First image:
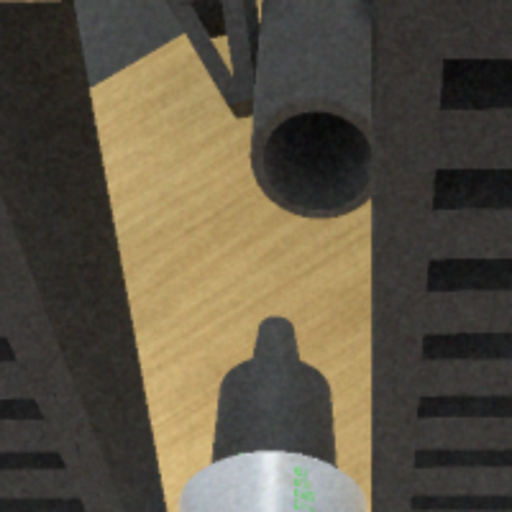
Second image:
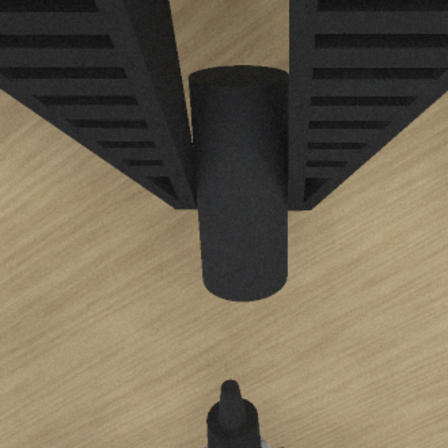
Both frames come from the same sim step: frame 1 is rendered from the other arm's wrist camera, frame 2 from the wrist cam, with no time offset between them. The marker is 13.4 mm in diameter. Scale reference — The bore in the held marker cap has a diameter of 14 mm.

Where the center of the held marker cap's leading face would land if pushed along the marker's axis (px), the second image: [251, 382]
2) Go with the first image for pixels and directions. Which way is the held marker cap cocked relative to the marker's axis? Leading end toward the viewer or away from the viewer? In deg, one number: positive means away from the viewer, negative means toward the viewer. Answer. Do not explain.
-1
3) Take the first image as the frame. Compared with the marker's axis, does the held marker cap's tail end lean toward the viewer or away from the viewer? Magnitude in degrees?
Away, 1 deg
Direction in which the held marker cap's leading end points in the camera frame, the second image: [0.01, 0.91, 0.41]
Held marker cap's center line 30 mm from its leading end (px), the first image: [321, 28]
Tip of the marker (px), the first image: [276, 329]
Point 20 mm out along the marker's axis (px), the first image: [278, 210]
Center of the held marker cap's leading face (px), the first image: [318, 163]
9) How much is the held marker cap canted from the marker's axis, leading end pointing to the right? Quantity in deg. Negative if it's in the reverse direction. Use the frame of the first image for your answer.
-1
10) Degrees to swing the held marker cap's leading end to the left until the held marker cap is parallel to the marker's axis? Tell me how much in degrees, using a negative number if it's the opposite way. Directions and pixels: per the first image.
-1
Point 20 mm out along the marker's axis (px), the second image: [224, 315]
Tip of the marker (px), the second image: [229, 386]
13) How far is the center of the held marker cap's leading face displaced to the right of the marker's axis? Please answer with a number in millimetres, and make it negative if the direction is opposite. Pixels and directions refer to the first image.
4.9
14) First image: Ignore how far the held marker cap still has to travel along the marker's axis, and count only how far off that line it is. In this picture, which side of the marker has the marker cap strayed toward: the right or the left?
It has strayed toward the right.
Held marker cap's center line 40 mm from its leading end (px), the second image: [239, 82]
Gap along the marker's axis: 28.9 mm
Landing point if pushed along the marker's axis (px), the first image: [320, 329]
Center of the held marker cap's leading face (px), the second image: [245, 277]
